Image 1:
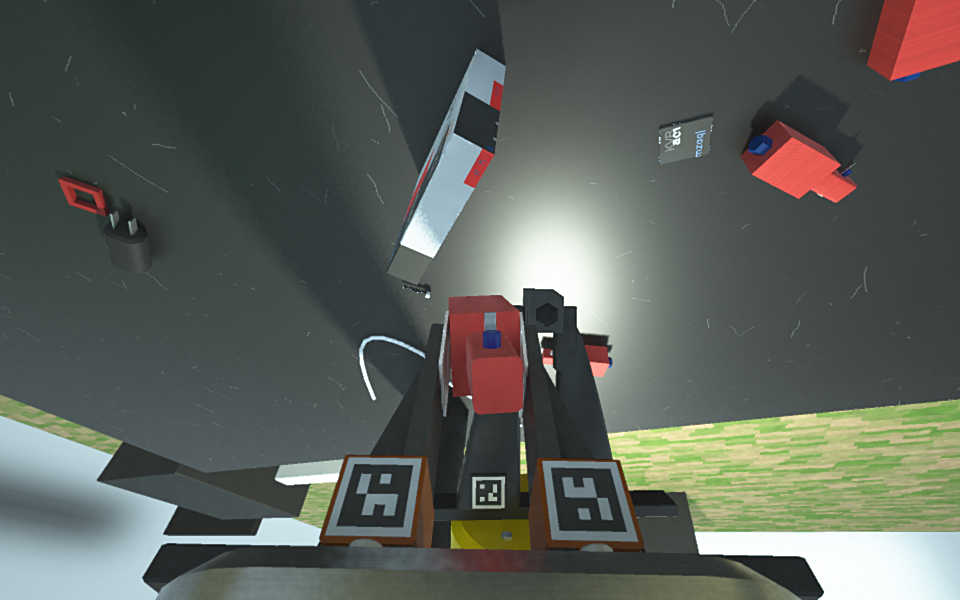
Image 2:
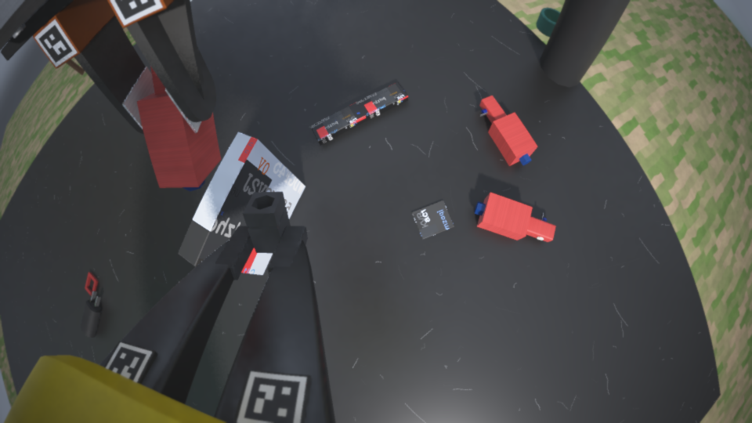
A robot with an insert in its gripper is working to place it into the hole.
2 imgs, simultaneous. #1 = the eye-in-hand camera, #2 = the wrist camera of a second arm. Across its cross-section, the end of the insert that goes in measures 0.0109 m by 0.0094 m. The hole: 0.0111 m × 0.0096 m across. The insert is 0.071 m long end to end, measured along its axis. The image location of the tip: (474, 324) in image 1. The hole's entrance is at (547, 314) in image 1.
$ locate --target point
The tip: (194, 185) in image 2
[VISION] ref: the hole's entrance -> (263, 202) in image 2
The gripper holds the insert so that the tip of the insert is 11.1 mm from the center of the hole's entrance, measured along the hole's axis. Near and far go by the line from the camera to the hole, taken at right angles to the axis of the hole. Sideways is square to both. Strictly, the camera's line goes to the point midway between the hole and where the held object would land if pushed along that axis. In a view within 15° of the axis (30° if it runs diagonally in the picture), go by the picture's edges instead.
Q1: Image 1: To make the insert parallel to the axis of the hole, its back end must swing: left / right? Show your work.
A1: Tip at (474, 324)
50 mm back along its center line: (487, 359)
If it were straight, that would be at (478, 367)
The difference has a component of 9.0 px right
At about 3.53 px/mm, that's 9.0 / 3.53 = 2.5 mm
Its back end leans asin(2.5 / 50) = 3° that way, so its tip points left
Final answer: Left
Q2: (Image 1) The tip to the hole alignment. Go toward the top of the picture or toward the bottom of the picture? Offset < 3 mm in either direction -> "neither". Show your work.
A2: Tip at (474, 324), hole at (547, 314)
Gap along the axis ≈ 11.1 mm
Pushed straight in, it lands at (474, 318)
Its miss has a component of 2.7 px toward the bottom of the picture
Scale that way ≈ 2.24 px/mm
Offset = 2.7 / 2.24 = 1.2 mm
Final answer: neither
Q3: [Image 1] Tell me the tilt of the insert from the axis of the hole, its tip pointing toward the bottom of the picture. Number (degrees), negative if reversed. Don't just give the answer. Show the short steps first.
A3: Tip at (474, 324)
50 mm back along its center line: (487, 359)
If it were straight, that would be at (478, 367)
The difference has a component of 7.4 px toward the top of the picture
At about 3.37 px/mm, that's 7.4 / 3.37 = 2.2 mm
Its back end leans asin(2.2 / 50) = 3° that way, so its tip points toward the bottom of the picture
Final answer: 3
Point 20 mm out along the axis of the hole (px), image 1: (557, 326)
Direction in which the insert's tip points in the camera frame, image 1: [-0.09, -0.14, 0.99]
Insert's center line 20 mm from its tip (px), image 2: (184, 144)
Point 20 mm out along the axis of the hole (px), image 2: (253, 162)
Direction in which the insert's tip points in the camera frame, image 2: [-0.05, 0.82, 0.57]
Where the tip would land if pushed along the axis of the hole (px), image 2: (201, 205)
